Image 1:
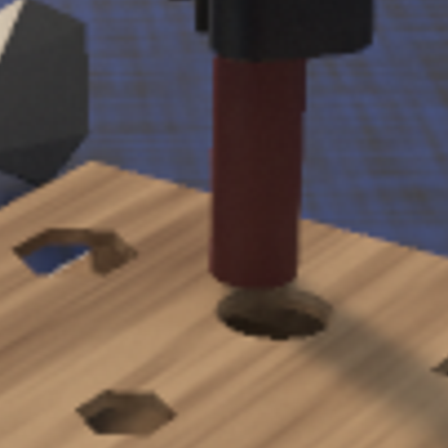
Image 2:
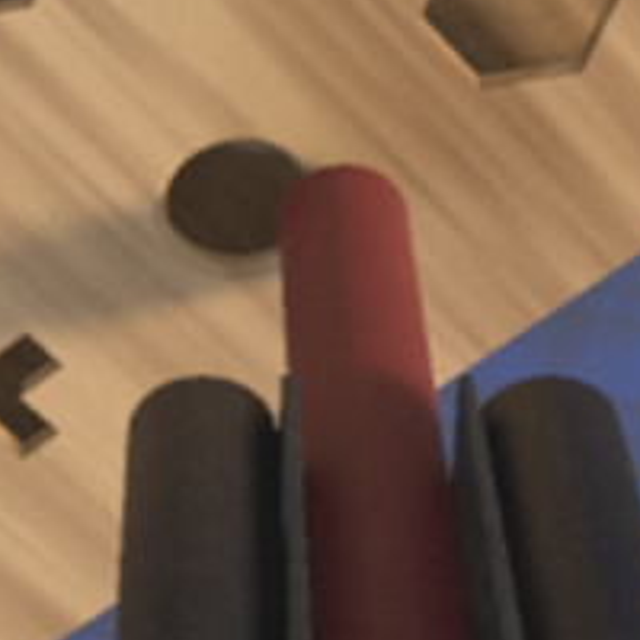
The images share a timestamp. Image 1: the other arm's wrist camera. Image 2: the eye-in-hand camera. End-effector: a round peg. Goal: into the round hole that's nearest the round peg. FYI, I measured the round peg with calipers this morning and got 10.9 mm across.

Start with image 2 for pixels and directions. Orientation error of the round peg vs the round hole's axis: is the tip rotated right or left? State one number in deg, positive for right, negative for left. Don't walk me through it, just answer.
1.1
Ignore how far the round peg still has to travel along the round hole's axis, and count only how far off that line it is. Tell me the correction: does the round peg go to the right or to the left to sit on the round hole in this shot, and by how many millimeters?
To the left, 8.6 millimeters
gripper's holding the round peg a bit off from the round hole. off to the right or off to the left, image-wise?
to the right
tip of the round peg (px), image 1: [253, 269]
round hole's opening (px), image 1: [275, 312]
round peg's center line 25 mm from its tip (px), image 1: [259, 77]
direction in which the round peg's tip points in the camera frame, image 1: [0.03, 0.90, 0.44]
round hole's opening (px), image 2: [238, 209]
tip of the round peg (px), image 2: [343, 219]
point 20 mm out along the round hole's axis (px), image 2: [246, 356]
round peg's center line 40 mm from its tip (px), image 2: [378, 554]
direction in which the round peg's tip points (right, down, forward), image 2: [0.00, -0.46, 0.89]
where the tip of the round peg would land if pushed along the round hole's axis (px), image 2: [341, 208]
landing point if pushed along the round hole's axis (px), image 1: [252, 282]
